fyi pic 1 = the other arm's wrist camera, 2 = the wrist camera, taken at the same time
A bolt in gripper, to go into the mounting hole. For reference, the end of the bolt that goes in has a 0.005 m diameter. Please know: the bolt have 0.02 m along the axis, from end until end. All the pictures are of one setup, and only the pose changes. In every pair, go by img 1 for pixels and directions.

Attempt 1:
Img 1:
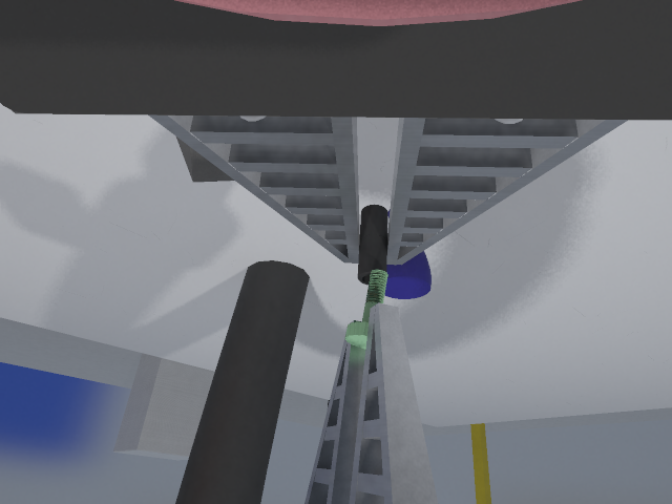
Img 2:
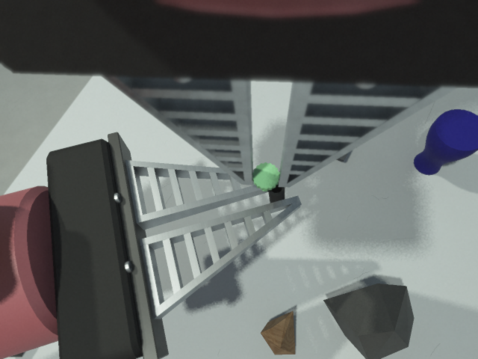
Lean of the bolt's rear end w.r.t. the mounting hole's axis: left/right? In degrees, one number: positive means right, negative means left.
-7
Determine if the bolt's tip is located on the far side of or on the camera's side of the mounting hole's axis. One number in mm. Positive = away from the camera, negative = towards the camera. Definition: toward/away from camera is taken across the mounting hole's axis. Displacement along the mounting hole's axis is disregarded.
-5.0
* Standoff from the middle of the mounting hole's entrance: 0.4 mm

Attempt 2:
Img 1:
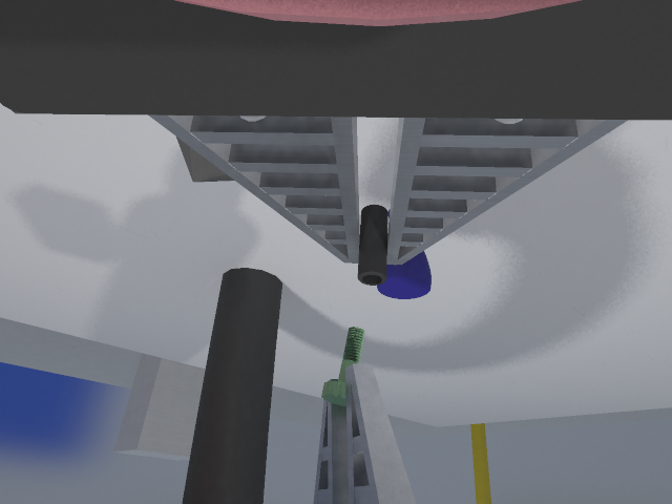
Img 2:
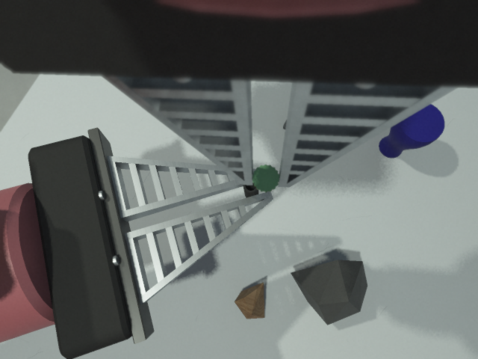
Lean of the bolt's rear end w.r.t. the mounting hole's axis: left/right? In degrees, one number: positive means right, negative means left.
-7
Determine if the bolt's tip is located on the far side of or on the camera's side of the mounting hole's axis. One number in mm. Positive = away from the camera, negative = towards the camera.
+6.0
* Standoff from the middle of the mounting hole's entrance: 13.4 mm
